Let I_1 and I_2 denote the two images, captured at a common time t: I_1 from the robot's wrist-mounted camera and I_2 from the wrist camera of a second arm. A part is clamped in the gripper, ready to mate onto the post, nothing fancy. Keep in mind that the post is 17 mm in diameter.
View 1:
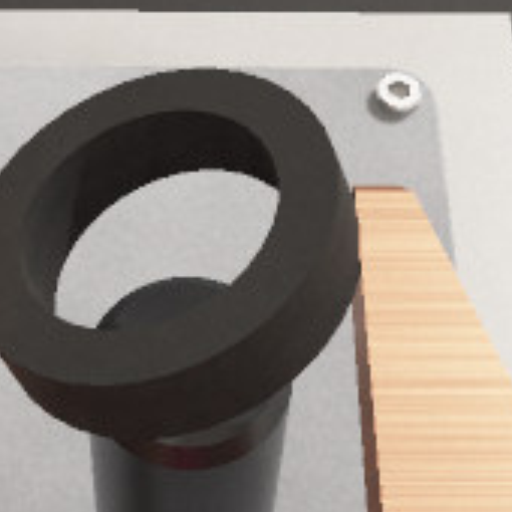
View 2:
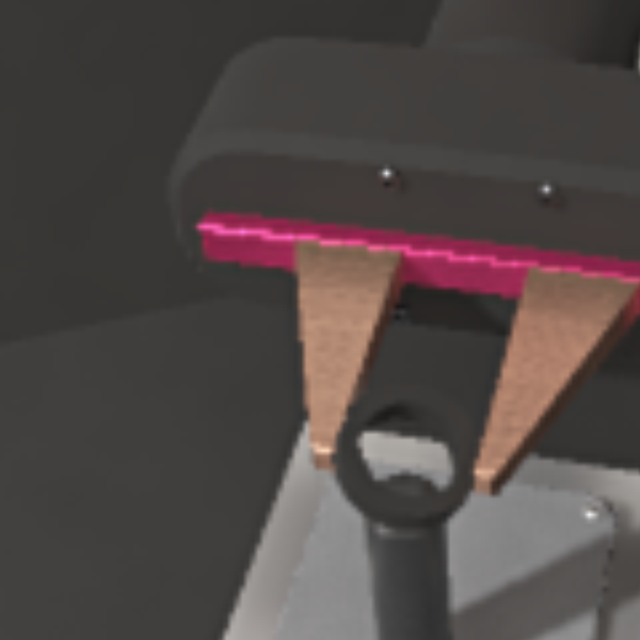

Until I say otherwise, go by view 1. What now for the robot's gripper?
Tilt the part's tail end 19 deg right and 9 deg towards the camera, pivoting on its lower end. Move the part 1.0 mm towards the camera. Then slide it straight on.
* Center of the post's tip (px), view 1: (188, 362)
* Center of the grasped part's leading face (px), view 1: (178, 273)
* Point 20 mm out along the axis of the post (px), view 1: (192, 236)
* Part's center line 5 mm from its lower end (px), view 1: (156, 232)
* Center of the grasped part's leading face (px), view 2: (403, 464)
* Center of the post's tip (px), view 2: (403, 501)
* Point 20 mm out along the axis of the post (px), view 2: (397, 435)
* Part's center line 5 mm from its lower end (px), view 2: (409, 453)
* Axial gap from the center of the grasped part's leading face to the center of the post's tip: 12.8 mm
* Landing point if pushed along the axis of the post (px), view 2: (406, 506)
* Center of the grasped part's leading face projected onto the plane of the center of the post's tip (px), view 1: (177, 350)
